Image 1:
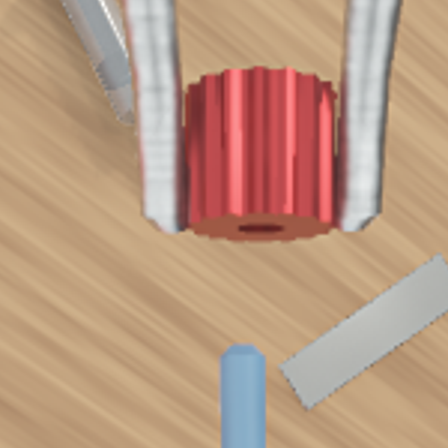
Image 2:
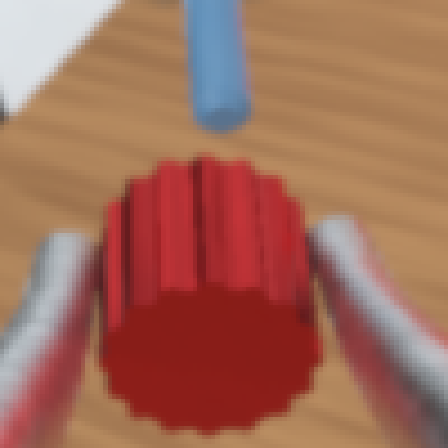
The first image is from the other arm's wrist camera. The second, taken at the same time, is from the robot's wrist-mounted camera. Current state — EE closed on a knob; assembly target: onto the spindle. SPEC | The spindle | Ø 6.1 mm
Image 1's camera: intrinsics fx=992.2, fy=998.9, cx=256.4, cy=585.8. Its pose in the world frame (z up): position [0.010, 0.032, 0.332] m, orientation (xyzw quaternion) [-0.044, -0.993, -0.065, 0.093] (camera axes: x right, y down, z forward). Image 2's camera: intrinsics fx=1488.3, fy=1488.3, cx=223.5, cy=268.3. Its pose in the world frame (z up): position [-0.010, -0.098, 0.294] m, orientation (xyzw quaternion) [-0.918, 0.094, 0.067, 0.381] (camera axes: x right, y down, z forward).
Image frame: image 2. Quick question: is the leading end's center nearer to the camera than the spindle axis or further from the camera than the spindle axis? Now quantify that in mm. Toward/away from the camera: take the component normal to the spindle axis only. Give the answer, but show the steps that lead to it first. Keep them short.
Image 2: leading end at [203, 234], spindle at [222, 119]
Image 1: leading end at [260, 228], spindle at [242, 345]
Let g be the gap along the axis, d the offset away from image 2's camera, and s the offset to the right in image 2
s ≈ -2.8 mm
In image 2 it looks 10.6 mm out along the axis: 0.61 g + 0.79 d + 0.01 s = 10.6
In image 1 it looks 14.9 mm out along the axis: 1.0 g - 0.08 d = 14.9
Solving: g = 15.0 mm, d = 1.8 mm
So: 1.8 mm further
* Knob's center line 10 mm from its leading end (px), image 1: [260, 148]
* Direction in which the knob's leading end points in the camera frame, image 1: [0.00, 0.99, 0.15]
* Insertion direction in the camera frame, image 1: [0.01, 0.99, 0.15]
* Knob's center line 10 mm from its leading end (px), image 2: [207, 309]
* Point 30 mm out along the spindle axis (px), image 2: [242, 331]
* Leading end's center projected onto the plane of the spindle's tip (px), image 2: [196, 135]
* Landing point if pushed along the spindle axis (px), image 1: [262, 346]

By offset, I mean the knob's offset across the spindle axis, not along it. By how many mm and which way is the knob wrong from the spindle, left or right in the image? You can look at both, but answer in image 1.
2.7 mm right

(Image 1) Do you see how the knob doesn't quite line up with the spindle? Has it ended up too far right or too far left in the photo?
It's ended up too far right.
